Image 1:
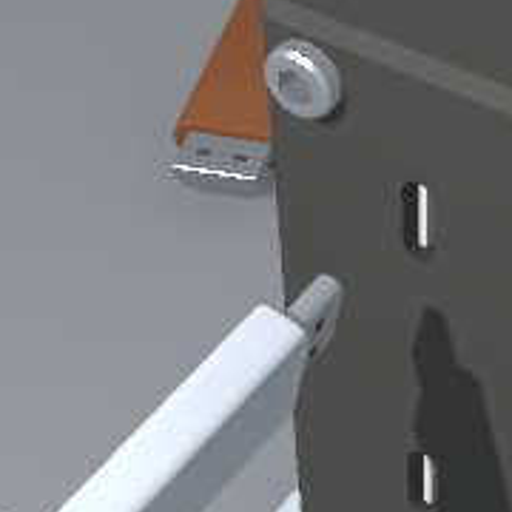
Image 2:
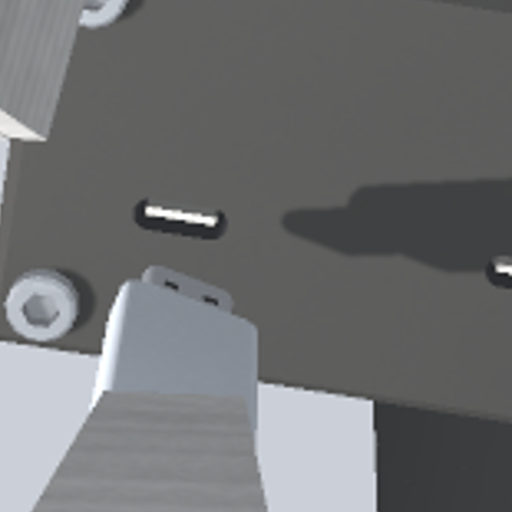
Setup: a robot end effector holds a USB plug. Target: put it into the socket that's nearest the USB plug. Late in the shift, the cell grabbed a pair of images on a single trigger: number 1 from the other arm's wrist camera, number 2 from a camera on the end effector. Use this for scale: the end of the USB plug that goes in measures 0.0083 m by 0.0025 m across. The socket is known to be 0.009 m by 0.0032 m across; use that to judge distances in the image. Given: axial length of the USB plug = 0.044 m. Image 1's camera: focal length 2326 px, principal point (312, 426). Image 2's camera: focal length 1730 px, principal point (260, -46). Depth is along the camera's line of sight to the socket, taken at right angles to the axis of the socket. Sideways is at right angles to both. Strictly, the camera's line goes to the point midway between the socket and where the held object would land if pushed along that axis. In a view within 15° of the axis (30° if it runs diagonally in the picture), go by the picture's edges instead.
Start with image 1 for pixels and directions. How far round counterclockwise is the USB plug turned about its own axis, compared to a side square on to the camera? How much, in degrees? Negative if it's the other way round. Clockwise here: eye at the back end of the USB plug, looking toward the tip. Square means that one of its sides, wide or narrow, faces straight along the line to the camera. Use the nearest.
19
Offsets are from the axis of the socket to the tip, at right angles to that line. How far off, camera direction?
2.2 mm too far from the camera.
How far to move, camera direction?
2.2 mm toward the camera.
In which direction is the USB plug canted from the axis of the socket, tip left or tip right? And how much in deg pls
0°
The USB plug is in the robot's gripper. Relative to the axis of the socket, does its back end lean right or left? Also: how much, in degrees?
0°
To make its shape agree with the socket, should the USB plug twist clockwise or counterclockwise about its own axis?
counterclockwise
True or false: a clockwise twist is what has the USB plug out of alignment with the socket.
True
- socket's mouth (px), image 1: (418, 222)
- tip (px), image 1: (326, 306)
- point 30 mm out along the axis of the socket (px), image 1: (208, 445)
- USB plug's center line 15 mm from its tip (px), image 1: (220, 419)
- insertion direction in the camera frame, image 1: [0.57, -0.62, 0.54]
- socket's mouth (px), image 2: (180, 219)
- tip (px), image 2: (187, 289)
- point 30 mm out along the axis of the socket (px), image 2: (161, 367)
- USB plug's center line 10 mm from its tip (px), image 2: (182, 340)
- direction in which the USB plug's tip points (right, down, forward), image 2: [0.00, -0.24, 0.97]
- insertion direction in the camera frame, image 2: [0.00, -0.24, 0.97]
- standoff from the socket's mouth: 11.3 mm
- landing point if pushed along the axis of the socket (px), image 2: (193, 238)
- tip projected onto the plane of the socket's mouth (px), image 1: (401, 228)
